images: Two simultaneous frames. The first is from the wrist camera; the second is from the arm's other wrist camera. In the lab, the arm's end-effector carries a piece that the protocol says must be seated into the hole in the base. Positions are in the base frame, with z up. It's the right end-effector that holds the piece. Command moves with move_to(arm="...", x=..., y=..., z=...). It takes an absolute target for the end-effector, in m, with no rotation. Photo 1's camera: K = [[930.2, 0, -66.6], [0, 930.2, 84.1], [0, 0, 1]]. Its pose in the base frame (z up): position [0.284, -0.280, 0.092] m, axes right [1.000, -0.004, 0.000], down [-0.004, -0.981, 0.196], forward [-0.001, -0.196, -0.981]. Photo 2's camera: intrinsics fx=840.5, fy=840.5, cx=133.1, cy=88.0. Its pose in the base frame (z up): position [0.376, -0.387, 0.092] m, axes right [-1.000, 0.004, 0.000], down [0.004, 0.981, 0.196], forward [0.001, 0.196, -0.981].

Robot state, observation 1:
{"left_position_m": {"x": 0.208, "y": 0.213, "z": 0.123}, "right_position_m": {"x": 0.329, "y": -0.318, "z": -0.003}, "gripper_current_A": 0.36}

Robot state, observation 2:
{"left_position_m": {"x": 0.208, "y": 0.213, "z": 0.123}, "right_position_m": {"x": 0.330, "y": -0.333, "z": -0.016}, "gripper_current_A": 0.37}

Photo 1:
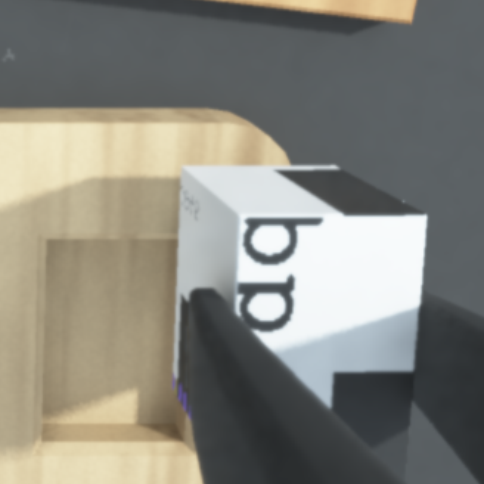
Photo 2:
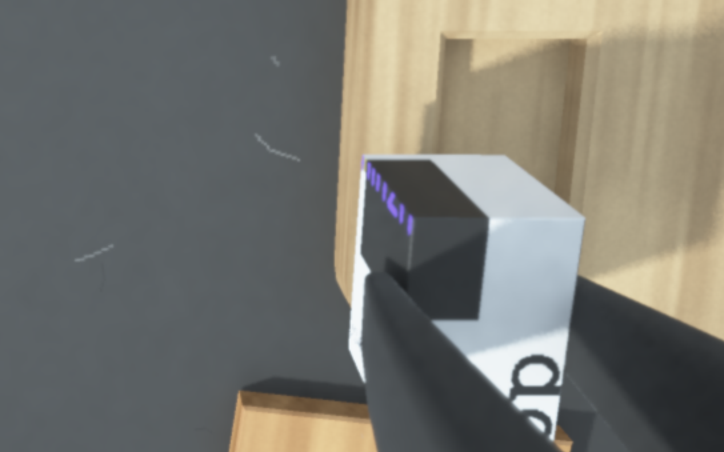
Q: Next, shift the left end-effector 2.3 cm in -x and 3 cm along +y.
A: move_to(arm="left", x=0.185, y=0.243, z=0.123)
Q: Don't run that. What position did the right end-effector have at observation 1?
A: {"x": 0.329, "y": -0.318, "z": -0.003}
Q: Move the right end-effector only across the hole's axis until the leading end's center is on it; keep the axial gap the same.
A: move_to(arm="right", x=0.313, y=-0.348, z=-0.016)
